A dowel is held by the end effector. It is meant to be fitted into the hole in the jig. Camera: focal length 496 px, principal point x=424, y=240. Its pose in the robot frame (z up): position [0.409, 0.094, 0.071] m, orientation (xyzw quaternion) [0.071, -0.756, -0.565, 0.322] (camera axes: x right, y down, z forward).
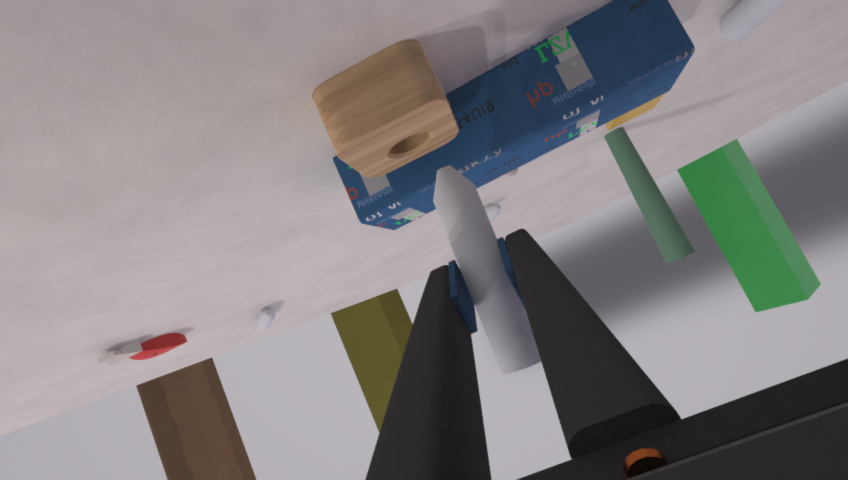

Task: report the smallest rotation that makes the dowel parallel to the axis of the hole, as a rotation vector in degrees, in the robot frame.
[2, -2, 0]
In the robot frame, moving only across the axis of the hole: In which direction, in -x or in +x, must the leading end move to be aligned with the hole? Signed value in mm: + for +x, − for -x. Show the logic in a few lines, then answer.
Move right ≈ -6.2 mm, along [-0.77, -0.64, 0.00]
Move away from the camera ≈ 1.2 mm, along [-0.64, 0.77, 0.00]
x: -6.2 × -0.77 + 1.2 × -0.64 = 4.0 mm
Final answer: +4.0
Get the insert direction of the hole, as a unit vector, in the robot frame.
[0.00, 0.00, -1.00]
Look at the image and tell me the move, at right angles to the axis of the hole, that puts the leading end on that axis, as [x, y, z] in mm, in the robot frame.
[4.0, 4.8, 0.0]
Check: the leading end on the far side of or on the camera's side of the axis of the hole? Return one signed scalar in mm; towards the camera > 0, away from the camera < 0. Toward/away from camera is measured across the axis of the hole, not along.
+1.2
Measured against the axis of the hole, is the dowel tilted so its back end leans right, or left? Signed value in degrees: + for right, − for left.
-3
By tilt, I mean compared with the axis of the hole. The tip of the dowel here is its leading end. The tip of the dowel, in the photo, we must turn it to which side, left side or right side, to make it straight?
left
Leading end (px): x=444, y=169
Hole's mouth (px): x=411, y=145
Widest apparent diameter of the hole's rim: 45 px
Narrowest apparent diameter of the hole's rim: 15 px
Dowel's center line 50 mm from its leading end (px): x=506, y=323
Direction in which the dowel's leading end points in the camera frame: [-0.36, -0.92, 0.15]
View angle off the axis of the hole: 71°
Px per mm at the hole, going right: 3.2
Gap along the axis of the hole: 11.8 mm
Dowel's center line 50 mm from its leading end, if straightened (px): x=514, y=319
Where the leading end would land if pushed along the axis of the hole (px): x=428, y=135
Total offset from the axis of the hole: 6.3 mm
